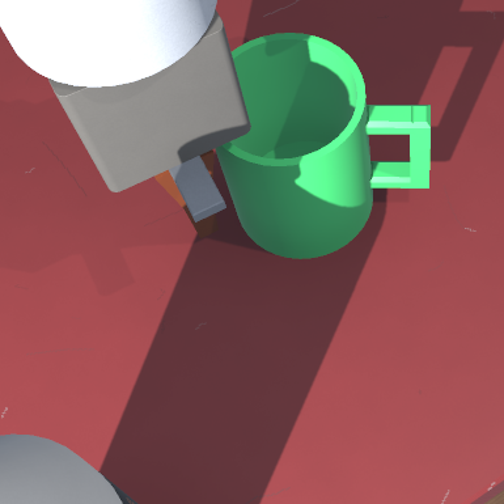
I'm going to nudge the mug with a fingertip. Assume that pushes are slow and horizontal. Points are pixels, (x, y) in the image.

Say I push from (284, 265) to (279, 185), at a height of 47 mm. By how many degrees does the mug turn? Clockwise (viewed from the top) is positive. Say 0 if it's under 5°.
20
